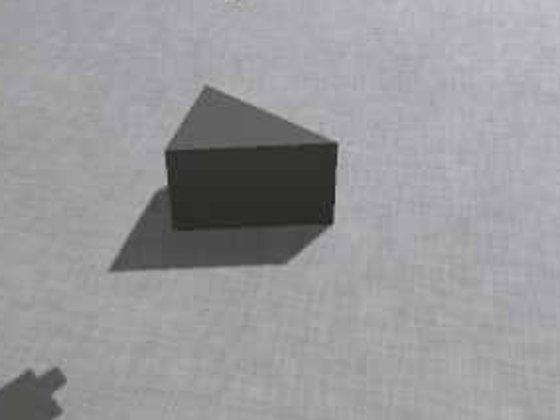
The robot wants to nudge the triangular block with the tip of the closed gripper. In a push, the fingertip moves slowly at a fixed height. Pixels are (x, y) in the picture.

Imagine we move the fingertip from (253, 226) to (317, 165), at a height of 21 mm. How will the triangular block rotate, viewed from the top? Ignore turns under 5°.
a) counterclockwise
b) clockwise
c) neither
a
